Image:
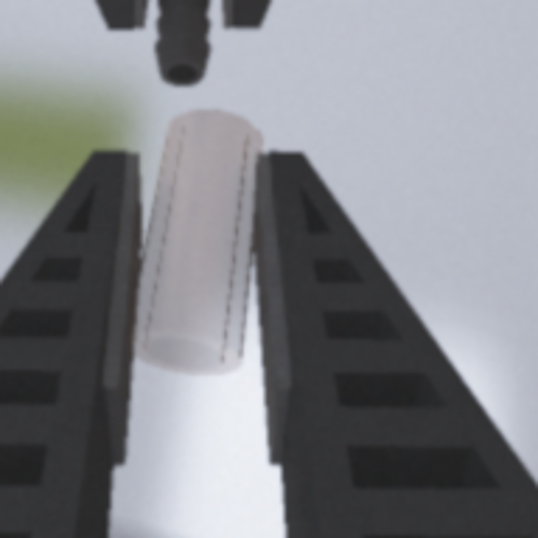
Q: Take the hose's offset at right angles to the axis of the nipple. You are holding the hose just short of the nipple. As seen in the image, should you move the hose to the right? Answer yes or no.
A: No
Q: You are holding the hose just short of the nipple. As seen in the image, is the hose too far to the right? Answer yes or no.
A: Yes
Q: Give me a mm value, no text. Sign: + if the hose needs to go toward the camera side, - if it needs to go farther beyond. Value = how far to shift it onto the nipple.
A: 1
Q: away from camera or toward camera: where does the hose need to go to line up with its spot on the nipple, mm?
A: toward camera, 1 mm
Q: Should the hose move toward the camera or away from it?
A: toward
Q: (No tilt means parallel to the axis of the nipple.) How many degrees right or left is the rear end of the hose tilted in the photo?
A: 8° left.
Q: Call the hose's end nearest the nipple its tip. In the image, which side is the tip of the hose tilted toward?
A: Right
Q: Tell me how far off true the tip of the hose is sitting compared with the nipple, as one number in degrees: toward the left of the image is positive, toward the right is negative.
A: -8°
